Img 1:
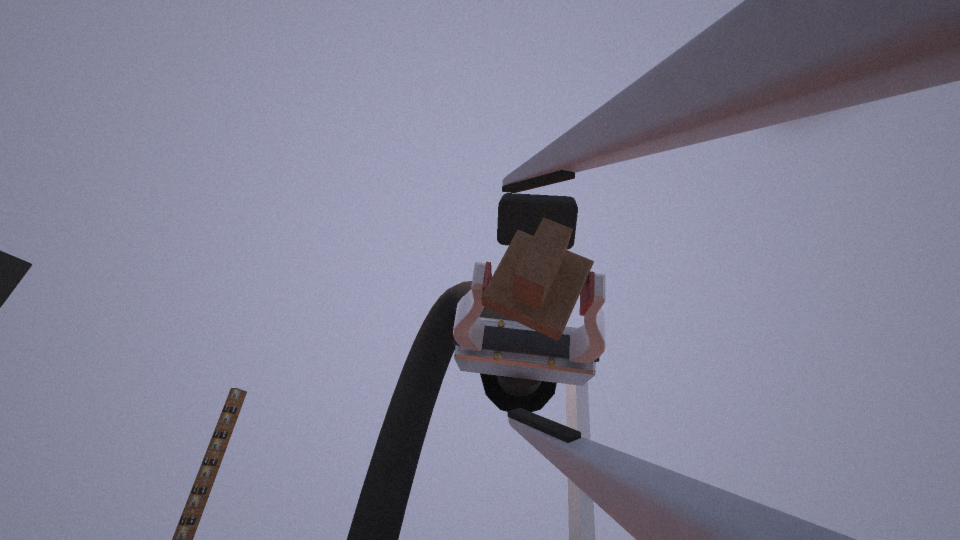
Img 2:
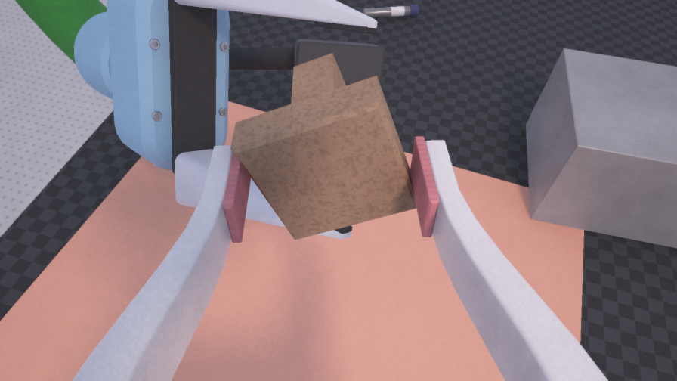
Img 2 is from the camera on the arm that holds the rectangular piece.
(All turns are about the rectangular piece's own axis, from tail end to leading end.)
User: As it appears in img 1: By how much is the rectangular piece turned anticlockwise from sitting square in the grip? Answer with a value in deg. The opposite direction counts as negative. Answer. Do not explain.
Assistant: -20
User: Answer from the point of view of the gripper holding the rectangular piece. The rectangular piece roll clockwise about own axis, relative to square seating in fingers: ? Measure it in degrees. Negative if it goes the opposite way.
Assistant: -20
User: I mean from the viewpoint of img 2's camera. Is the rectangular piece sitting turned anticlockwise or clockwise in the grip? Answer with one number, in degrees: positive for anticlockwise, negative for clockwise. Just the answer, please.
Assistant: 20
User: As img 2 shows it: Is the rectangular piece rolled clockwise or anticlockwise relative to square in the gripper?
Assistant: anticlockwise
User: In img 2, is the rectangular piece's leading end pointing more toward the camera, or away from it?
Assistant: away
